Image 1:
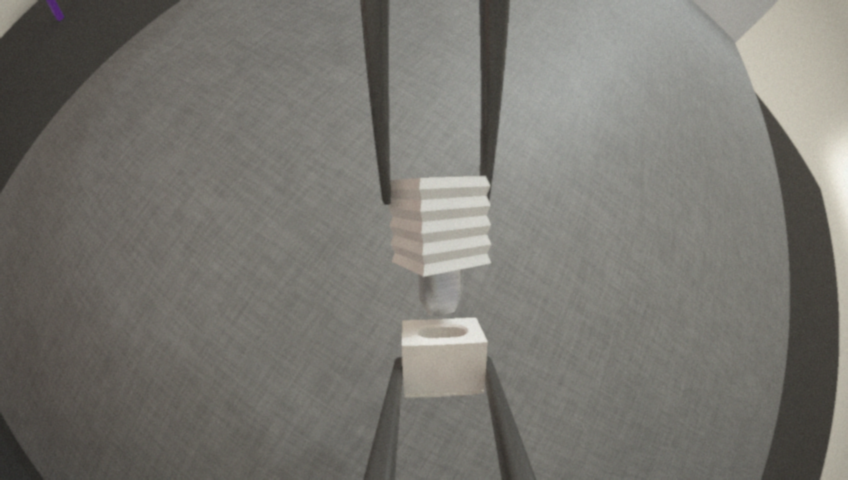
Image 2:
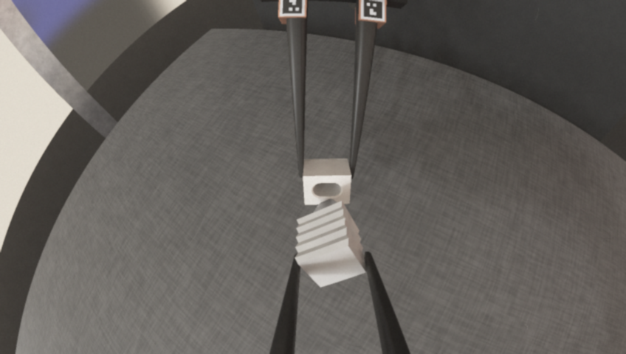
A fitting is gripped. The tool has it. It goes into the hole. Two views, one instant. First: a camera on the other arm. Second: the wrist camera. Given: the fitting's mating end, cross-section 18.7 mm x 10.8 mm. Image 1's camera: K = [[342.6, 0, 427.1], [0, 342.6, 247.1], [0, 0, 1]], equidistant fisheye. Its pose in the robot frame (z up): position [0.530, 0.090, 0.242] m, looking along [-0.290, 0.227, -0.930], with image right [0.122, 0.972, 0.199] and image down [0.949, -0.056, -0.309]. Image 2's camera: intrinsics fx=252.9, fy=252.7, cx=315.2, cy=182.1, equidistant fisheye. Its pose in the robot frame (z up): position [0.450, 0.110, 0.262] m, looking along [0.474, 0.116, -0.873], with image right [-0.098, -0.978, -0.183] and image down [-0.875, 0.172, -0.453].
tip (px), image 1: x=441, y=311
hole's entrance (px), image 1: x=442, y=330
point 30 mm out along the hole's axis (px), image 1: x=442, y=255
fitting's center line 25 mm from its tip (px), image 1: x=439, y=251
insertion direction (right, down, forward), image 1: [0.01, 0.98, 0.19]
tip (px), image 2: x=326, y=204
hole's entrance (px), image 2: x=327, y=190
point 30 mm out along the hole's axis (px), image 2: x=329, y=220
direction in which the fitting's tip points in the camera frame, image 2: [-0.03, -0.55, 0.84]
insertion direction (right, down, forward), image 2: [0.00, -0.55, 0.84]
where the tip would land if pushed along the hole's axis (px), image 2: x=326, y=199
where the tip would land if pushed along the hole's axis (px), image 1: x=441, y=322
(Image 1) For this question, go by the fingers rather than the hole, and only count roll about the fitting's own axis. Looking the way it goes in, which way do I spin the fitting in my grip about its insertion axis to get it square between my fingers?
Clockwise
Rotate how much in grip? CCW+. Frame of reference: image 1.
-26°
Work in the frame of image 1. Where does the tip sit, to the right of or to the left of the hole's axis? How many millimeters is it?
0 mm
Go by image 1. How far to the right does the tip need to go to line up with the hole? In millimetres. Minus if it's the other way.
0
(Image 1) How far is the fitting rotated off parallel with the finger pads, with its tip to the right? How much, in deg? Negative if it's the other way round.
+2
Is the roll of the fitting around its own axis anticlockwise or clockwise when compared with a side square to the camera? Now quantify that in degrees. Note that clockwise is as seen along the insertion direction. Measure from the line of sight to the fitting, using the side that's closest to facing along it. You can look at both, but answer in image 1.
31° anticlockwise
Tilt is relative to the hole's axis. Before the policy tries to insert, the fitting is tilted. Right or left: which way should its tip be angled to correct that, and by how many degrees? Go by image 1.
Left, 2 degrees
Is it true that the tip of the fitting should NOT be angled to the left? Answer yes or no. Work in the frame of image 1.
no
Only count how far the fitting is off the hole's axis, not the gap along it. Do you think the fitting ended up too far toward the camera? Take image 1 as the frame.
No
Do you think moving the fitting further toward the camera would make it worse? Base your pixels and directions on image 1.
No
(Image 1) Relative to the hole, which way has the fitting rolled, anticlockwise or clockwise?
anticlockwise
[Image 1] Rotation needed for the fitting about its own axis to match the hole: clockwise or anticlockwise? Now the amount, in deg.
26° clockwise
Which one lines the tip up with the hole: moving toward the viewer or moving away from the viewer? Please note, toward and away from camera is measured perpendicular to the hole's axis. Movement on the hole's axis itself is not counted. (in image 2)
toward
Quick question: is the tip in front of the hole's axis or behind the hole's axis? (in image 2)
behind
